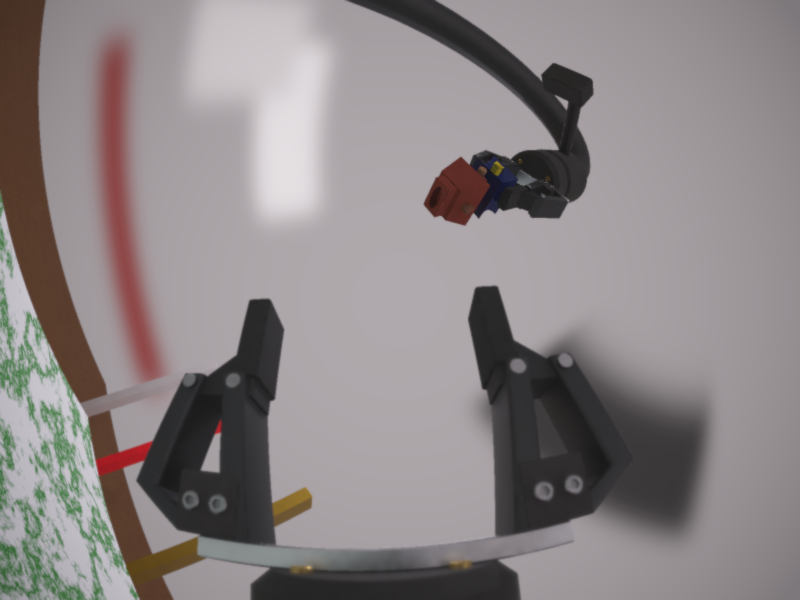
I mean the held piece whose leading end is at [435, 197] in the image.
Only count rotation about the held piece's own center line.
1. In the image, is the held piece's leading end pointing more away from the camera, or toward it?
Toward

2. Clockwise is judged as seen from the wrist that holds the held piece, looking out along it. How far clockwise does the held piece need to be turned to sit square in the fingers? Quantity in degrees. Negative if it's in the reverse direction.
+11.3

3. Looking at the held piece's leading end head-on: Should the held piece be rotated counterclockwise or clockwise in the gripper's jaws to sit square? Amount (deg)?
Counterclockwise, 11.3 degrees
